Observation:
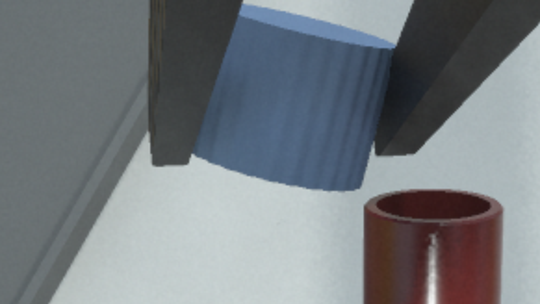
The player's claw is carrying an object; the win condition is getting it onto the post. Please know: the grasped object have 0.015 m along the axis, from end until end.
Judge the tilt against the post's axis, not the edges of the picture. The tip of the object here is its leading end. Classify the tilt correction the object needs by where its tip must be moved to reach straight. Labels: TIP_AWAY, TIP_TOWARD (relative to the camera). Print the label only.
TIP_AWAY
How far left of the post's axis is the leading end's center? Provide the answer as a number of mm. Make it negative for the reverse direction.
16.9
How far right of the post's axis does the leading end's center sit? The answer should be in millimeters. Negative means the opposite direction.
-16.9
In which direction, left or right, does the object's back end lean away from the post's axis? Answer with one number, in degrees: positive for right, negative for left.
14
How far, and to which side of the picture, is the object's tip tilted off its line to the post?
14° to the left
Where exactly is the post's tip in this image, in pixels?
(433,204)
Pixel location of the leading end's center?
(271,163)
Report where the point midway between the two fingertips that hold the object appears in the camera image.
(279,140)
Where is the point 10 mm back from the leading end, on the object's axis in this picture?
(294,69)
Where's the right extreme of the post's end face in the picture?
(503,204)
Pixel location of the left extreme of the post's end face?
(363,204)
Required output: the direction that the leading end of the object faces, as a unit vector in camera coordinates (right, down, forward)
[-0.23, 0.94, 0.25]
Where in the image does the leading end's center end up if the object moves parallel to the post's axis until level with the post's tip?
(271,210)
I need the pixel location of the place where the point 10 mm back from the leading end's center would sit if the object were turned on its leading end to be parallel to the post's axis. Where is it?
(269,67)
